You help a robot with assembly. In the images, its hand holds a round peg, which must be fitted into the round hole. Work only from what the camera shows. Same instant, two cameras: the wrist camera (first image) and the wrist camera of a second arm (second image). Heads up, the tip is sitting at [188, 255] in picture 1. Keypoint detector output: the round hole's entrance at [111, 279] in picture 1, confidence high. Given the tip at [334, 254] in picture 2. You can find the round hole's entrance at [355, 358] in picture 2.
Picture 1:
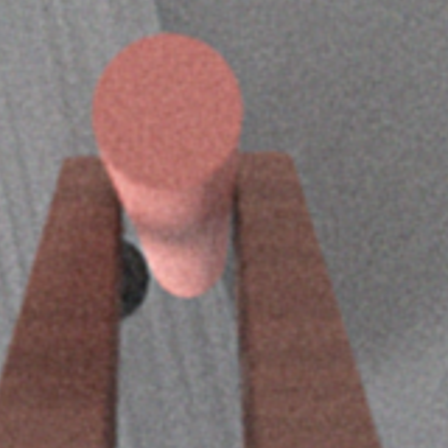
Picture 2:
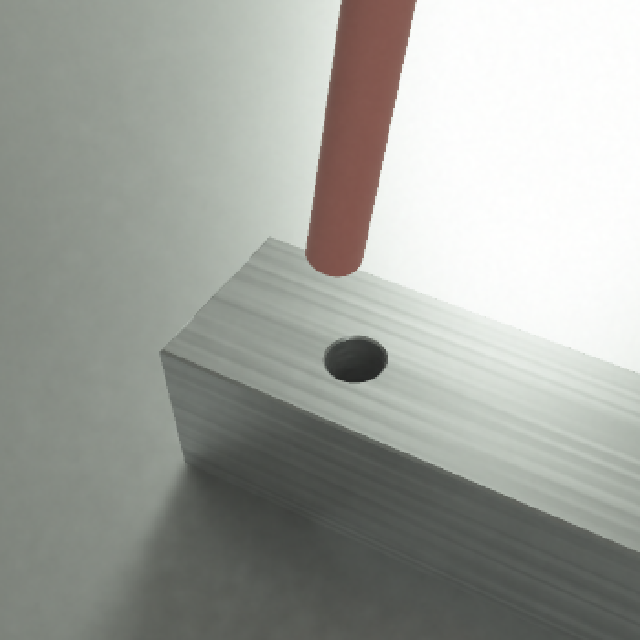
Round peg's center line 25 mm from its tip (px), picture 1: [183, 222]
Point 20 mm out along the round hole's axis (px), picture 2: [350, 245]
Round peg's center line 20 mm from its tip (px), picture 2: [358, 115]
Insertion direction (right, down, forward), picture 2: [0.00, 0.68, 0.73]
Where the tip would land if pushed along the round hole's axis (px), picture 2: [343, 412]
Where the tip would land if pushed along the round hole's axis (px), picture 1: [186, 222]

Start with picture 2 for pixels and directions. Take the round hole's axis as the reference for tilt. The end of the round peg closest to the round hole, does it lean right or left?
It leans left.

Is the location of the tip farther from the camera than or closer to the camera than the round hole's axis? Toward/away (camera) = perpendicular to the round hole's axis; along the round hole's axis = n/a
Closer

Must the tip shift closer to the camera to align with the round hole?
No

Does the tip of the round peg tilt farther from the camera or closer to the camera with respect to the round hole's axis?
Farther

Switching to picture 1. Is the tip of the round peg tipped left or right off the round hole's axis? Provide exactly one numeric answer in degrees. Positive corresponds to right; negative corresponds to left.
1

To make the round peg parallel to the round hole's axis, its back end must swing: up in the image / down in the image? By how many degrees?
12° down

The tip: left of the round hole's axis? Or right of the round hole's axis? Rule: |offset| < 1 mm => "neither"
Right

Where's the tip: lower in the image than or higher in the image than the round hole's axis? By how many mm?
5 mm higher
